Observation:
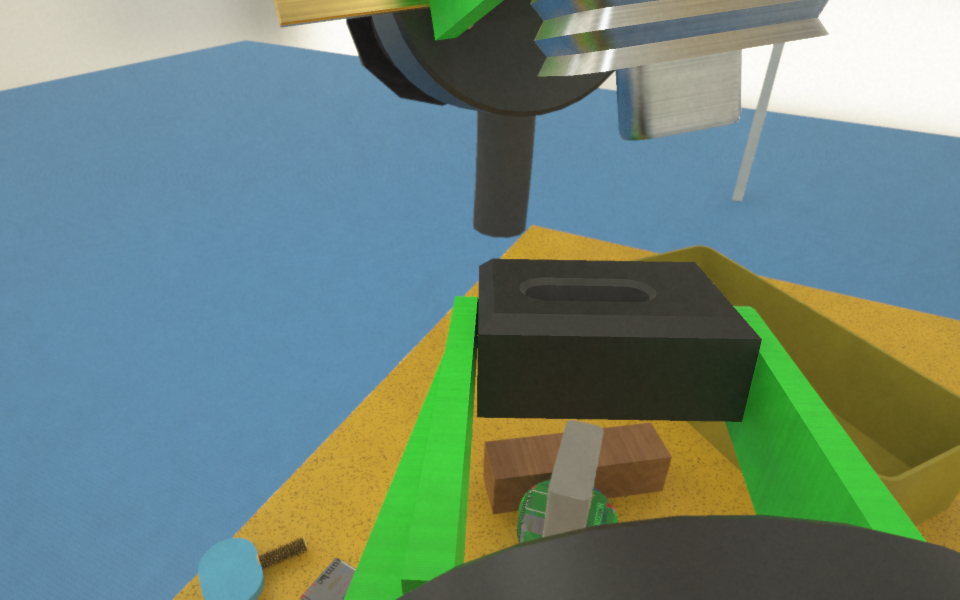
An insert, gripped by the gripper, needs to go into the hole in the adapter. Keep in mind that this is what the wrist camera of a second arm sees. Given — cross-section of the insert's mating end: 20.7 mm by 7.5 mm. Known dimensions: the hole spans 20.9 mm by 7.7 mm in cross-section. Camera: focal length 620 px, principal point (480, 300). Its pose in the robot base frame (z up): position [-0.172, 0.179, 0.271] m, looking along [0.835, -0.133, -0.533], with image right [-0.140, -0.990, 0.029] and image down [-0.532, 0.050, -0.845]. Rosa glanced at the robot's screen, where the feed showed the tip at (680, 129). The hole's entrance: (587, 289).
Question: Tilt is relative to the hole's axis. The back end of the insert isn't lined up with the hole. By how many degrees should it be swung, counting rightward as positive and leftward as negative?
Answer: +9°

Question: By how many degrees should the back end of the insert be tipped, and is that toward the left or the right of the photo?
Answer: 9°, toward the right.

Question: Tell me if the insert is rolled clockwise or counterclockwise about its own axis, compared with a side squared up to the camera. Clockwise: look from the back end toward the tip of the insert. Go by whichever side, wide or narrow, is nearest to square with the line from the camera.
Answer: counterclockwise

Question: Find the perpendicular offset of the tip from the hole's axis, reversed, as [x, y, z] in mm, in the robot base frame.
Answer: [-5.2, 14.8, 0.8]

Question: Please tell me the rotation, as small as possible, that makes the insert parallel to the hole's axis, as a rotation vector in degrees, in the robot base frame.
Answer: [8, -4, -1]

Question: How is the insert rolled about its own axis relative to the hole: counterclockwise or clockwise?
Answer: counterclockwise

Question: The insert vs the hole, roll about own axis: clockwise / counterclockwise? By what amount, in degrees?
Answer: 15° counterclockwise

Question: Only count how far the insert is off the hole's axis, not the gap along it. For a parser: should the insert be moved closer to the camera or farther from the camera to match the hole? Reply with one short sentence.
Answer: It should be moved closer to the camera.

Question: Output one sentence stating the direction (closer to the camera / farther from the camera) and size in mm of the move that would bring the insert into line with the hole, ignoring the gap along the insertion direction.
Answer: Move it 10.6 mm closer to the camera.

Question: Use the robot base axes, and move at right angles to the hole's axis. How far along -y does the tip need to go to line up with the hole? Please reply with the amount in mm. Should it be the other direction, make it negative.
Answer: -14.8

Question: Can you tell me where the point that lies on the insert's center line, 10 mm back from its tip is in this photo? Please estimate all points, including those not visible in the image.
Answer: (678, 64)

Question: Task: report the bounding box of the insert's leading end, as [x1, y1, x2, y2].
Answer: [622, 119, 737, 140]

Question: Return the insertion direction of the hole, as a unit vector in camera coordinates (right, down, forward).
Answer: [-0.02, 0.91, 0.42]

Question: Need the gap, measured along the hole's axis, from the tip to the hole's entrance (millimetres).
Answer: 25.3

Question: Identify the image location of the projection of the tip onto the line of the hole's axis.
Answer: (602, 136)

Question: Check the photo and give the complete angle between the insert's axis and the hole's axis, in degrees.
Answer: 9
